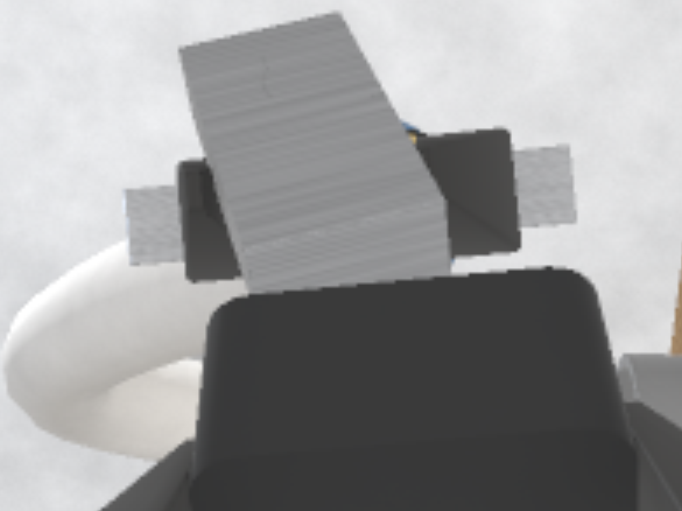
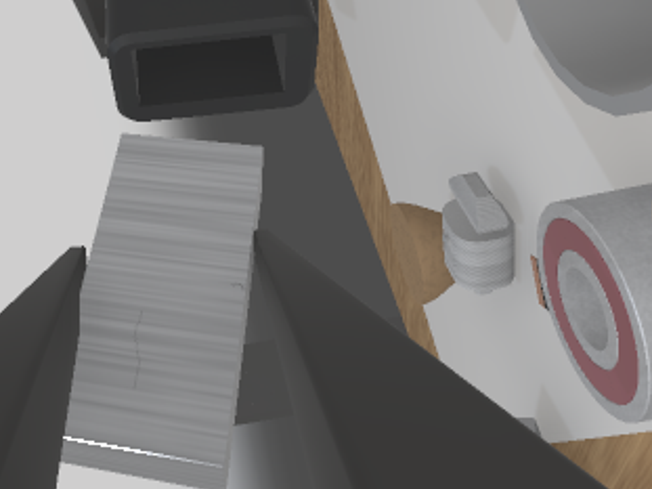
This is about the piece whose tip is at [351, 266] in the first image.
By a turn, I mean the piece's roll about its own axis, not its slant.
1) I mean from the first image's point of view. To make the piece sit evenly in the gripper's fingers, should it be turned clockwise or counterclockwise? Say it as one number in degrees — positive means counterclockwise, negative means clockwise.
0
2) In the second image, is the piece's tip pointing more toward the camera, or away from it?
Away
